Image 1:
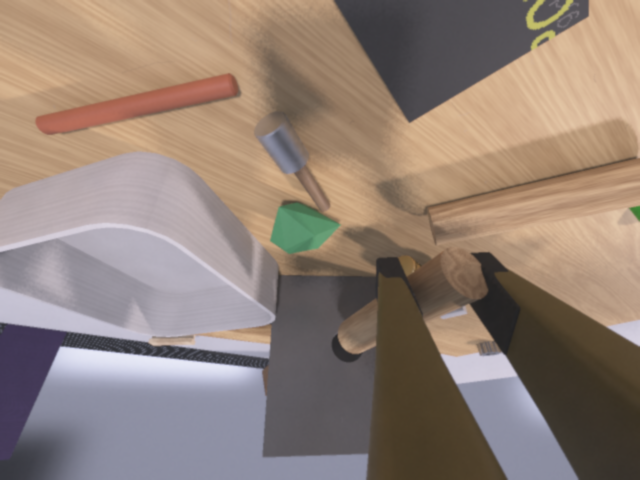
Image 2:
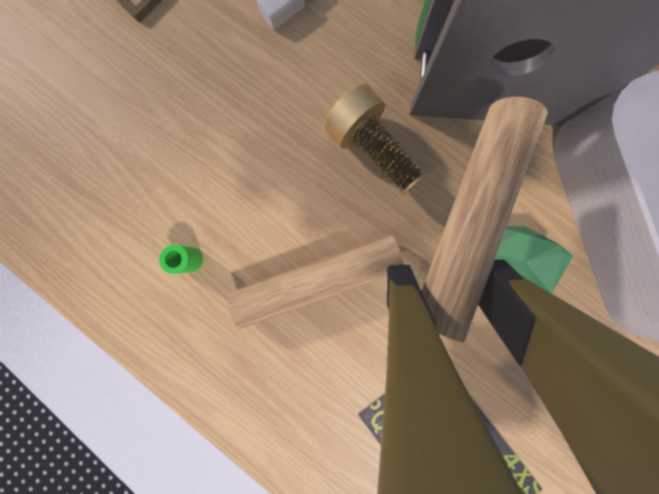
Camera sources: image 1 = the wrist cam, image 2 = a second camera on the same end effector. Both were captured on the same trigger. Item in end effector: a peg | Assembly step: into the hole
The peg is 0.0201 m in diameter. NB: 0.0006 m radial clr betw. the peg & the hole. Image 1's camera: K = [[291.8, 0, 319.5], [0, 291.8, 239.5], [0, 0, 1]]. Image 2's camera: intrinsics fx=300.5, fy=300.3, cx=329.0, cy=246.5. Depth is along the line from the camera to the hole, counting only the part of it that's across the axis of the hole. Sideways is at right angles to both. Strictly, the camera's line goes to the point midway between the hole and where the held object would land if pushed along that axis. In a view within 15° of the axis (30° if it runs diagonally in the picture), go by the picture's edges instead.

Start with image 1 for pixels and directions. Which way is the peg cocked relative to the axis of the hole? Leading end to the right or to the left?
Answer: left
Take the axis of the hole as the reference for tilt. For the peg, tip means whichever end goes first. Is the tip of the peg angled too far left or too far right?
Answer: Too far left
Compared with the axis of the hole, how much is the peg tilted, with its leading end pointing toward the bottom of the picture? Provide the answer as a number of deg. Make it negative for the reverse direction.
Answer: 0
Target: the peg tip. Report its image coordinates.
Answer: (353, 335)
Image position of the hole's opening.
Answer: (347, 345)
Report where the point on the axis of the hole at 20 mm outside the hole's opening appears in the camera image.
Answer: (353, 336)
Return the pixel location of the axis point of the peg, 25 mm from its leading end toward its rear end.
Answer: (374, 323)
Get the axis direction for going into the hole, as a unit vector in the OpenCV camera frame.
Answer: [-0.08, 0.55, 0.83]
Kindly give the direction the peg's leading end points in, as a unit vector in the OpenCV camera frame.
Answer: [-0.35, 0.51, 0.79]
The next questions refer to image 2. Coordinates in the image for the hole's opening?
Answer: (520, 59)
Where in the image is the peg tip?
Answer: (516, 113)
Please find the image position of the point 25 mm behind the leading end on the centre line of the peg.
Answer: (494, 173)
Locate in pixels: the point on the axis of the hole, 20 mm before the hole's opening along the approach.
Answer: (516, 109)
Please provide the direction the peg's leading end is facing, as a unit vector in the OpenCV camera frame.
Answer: [0.36, -0.93, 0.04]
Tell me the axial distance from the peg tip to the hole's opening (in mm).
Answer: 22
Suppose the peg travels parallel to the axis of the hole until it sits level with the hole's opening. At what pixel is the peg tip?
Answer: (520, 59)
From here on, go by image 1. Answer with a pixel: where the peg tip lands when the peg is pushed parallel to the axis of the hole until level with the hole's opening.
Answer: (347, 344)
